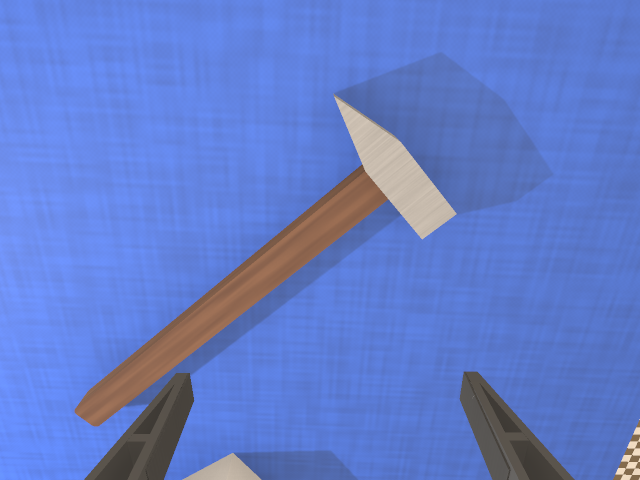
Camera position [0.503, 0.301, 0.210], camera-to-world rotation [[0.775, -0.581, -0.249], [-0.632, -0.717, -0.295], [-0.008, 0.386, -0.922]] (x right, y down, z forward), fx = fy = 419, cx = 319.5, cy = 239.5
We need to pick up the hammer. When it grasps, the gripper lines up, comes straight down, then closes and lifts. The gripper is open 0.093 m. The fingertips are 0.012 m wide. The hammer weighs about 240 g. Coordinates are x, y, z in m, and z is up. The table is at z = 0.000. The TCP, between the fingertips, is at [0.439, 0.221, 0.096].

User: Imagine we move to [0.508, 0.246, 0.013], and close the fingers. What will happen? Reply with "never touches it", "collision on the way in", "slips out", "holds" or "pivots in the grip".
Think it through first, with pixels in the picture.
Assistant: Open fingertips: [307, 156] and [506, 154]
Their height above the table: 0.013 m
Way in: clear.
The fingers overlap it by 0.007 m from their tips.
Width at the pads: 0.029 m
Once gripped, the pads press on it about 5° from head-on.
Weight: about 240 g
Center of mass: [363, 197], 0.024 m horizontally from the middle of where it's gripped
The pads can hold that.
Answer: holds

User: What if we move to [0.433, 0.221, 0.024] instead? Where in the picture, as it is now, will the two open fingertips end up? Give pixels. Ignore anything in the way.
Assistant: [224, 292] and [407, 290]

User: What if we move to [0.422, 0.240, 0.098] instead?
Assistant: [114, 379] and [388, 378]

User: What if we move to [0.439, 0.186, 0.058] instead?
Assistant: [272, 374] and [477, 373]

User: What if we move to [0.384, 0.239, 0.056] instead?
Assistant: [103, 359] and [308, 358]

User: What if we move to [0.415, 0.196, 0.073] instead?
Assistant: [210, 411] and [428, 410]

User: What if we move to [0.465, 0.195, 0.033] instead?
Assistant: [304, 300] and [495, 299]

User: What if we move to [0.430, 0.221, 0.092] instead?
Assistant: [179, 389] and [437, 388]

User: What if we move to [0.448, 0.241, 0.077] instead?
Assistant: [185, 304] and [436, 302]
